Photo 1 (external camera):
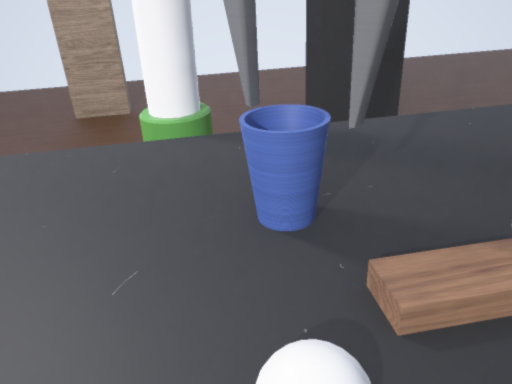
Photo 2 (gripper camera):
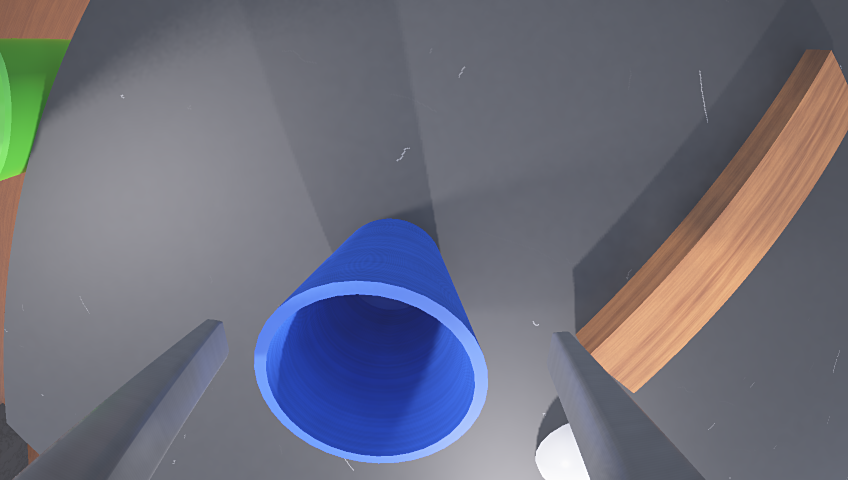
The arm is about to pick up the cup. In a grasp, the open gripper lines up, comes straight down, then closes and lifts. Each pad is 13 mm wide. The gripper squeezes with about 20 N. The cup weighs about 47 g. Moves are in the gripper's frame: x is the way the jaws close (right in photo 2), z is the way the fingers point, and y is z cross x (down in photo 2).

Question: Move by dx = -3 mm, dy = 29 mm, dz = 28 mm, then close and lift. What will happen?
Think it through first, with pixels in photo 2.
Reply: Open fingertips: (266, 361) and (508, 371)
Their height above the table: 51 mm
Way in: clear.
The fingers overlap it by 30 mm from their tips.
Width at the pads: 57 mm
Once gripped, the pads press on it about 20° from head-on.
Weight: about 47 g
Center of mass: (382, 311), 17 mm horizontally from the middle of where it's gripped
The pads can hold that.
Answer: It's held firmly, and lifts cleanly.

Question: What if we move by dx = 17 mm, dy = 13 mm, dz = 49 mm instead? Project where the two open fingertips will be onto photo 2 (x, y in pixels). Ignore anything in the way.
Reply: (324, 299) and (552, 303)

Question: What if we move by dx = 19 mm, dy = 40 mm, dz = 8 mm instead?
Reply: (315, 428) and (576, 429)

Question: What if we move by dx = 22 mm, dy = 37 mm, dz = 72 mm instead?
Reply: (352, 322) and (543, 325)

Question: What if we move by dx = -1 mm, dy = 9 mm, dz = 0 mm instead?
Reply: (228, 361) and (539, 374)
